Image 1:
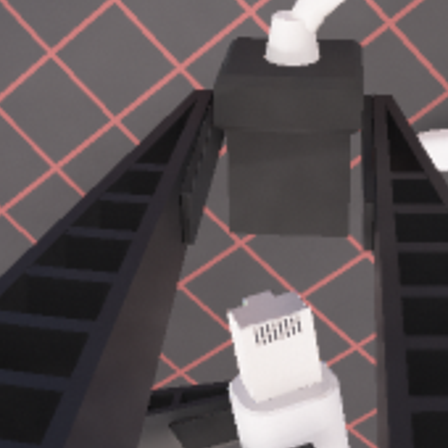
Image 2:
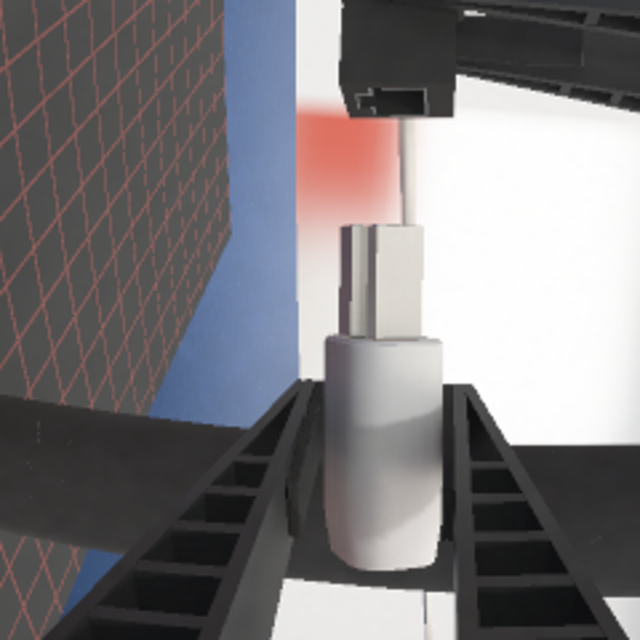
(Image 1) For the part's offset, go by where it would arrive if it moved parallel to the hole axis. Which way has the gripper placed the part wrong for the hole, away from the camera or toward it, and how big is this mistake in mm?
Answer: Away from the camera, 2 mm.
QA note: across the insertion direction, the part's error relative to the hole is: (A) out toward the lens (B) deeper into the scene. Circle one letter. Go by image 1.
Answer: B
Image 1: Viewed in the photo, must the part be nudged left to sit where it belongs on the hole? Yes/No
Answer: No
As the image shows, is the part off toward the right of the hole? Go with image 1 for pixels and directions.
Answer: No
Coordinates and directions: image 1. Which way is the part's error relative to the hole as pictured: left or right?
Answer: Left
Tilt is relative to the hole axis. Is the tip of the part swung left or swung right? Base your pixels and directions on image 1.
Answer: It's swung left.
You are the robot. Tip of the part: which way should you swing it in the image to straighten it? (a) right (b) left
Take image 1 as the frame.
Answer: a
